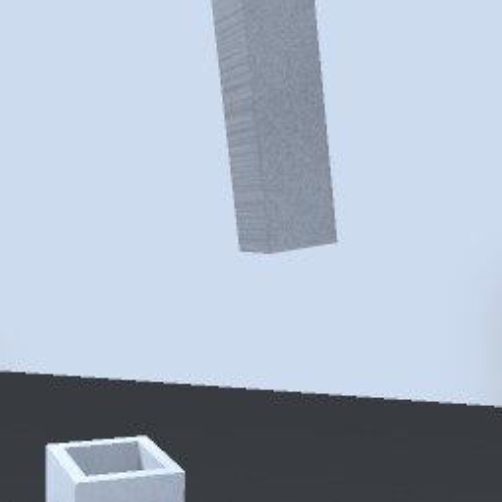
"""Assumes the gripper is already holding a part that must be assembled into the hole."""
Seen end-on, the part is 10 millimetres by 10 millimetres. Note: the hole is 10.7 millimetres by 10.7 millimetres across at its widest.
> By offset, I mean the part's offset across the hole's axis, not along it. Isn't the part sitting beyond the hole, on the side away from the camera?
Yes
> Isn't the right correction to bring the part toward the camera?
Yes
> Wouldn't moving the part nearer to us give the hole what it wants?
Yes
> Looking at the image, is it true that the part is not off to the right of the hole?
No
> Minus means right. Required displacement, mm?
21.7 mm
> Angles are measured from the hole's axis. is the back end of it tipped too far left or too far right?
left
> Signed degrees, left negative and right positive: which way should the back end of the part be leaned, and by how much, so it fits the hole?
+9°
